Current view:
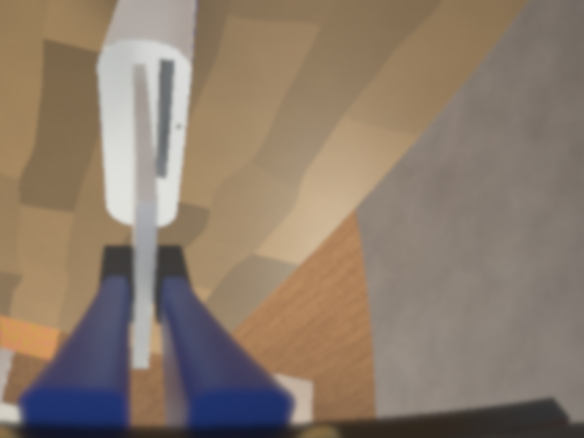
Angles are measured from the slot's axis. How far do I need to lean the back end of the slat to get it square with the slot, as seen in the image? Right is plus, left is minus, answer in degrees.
-7°
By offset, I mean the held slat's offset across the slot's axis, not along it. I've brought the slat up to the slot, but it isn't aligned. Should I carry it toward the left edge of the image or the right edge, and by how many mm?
The right edge, 7.8 mm
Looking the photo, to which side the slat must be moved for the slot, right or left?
Right
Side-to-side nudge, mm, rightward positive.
7.8 mm
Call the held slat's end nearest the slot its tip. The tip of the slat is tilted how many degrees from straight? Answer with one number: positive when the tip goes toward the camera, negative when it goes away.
-14°
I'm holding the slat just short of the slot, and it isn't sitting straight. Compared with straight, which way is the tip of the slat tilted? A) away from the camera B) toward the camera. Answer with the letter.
A
